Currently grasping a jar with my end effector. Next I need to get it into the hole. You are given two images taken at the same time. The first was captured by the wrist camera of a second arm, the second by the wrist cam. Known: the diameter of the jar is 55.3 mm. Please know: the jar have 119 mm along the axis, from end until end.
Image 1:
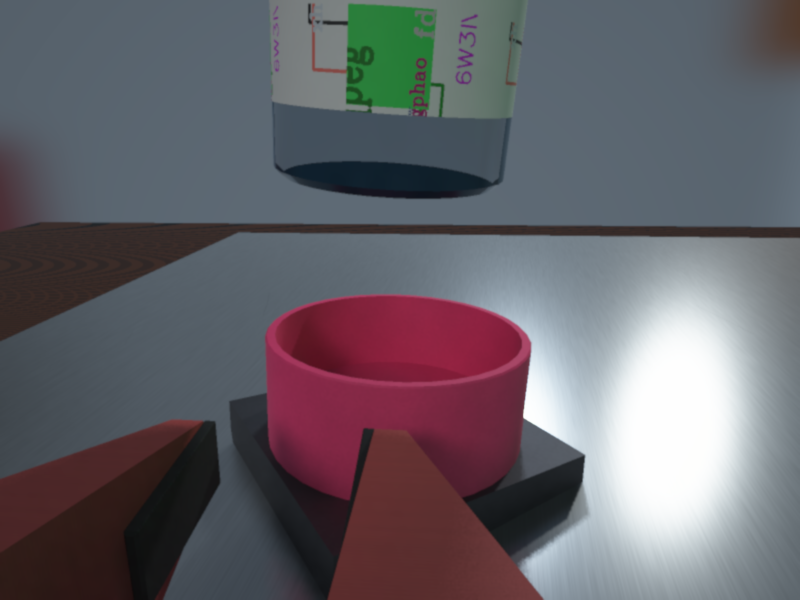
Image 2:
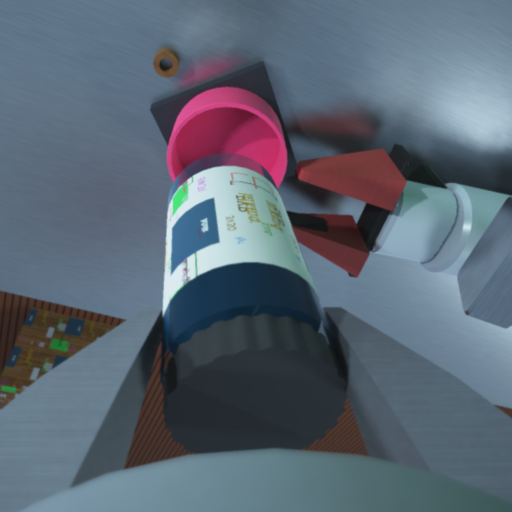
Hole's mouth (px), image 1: (398, 330)
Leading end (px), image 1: (389, 177)
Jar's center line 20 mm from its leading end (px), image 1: (393, 89)
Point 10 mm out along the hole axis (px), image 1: (400, 293)
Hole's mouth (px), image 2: (227, 162)
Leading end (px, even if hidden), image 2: (223, 202)
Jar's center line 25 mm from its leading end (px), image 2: (227, 229)
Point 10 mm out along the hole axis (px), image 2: (227, 169)
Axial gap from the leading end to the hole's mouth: 39.5 mm
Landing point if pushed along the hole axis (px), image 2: (224, 168)
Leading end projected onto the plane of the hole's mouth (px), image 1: (384, 328)

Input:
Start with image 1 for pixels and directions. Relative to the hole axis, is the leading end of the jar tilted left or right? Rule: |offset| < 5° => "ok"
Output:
ok

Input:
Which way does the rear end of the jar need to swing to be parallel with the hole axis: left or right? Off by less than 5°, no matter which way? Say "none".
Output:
none

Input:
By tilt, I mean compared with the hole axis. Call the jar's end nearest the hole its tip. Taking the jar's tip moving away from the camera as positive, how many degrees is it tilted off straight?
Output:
5°

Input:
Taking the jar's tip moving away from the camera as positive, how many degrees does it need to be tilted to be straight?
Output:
-5°
